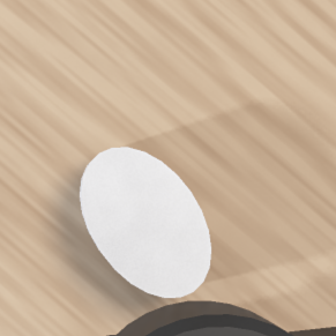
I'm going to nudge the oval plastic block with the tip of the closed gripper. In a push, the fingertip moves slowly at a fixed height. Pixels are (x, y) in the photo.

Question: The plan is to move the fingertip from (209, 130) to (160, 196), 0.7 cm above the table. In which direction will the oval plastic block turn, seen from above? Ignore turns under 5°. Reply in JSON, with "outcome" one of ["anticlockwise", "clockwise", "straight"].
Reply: {"outcome": "straight"}
